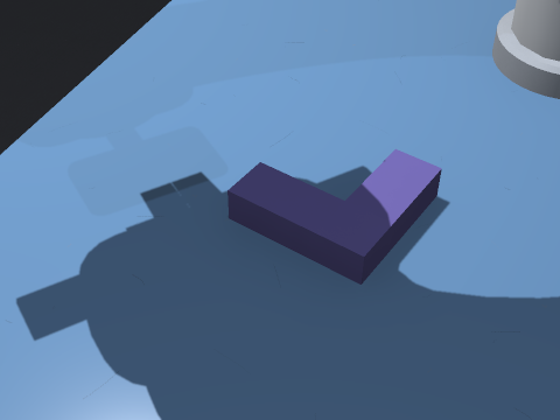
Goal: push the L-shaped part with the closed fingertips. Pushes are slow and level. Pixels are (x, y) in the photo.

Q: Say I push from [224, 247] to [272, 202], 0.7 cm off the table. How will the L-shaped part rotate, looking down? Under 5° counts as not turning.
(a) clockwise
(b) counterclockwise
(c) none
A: a
